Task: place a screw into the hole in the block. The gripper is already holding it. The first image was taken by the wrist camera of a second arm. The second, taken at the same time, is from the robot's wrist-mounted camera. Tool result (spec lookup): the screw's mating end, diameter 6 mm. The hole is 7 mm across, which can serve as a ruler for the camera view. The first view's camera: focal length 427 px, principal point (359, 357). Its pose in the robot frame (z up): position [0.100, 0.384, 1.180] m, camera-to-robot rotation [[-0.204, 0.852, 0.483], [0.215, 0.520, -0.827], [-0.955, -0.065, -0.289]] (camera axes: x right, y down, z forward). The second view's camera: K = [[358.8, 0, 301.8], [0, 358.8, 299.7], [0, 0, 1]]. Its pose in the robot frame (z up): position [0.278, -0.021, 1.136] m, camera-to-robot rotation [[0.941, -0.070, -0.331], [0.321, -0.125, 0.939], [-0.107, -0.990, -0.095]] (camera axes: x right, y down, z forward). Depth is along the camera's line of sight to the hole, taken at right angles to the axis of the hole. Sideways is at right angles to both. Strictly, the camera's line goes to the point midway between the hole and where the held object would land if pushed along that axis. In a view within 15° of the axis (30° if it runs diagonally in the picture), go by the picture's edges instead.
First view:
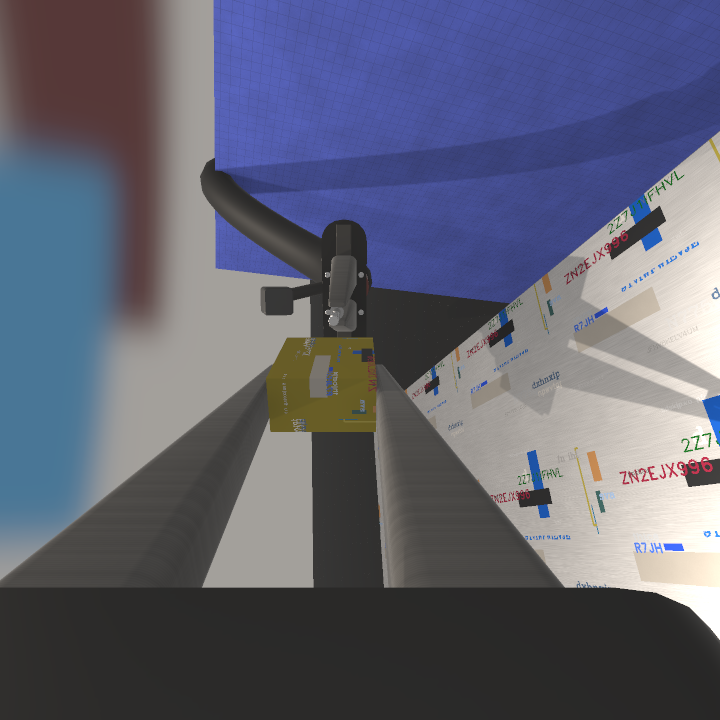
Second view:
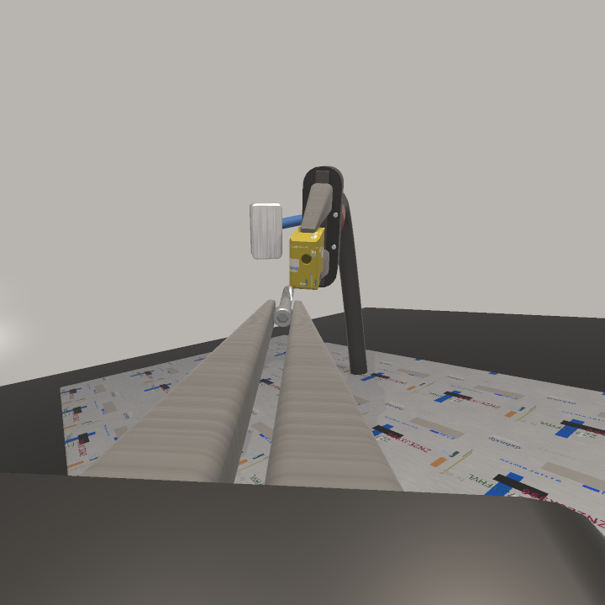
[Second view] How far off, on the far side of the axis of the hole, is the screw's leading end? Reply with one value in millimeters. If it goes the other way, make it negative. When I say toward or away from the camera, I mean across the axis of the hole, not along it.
2.5
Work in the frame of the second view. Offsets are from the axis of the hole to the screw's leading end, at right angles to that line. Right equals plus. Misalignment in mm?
-1.0 mm
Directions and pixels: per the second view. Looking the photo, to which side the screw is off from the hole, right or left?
Left
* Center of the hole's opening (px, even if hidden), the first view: (321, 361)
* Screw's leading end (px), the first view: (333, 321)
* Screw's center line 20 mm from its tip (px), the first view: (335, 315)
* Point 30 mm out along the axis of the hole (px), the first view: (326, 341)
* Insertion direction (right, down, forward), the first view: [0.00, 0.35, -0.94]
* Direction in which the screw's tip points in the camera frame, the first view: [-0.01, 0.26, -0.97]
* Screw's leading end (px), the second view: (288, 290)
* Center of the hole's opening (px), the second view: (306, 259)
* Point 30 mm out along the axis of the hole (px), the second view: (300, 271)
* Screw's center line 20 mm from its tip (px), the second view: (285, 303)
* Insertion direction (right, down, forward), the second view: [0.14, -0.35, 0.93]
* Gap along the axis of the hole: 61.3 mm
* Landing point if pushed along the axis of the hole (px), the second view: (303, 261)
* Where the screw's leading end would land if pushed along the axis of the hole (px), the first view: (325, 357)
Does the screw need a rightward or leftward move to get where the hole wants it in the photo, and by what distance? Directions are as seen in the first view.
Leftward, 1.4 mm
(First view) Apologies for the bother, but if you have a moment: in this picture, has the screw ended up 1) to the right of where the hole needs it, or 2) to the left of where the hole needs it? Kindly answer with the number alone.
1
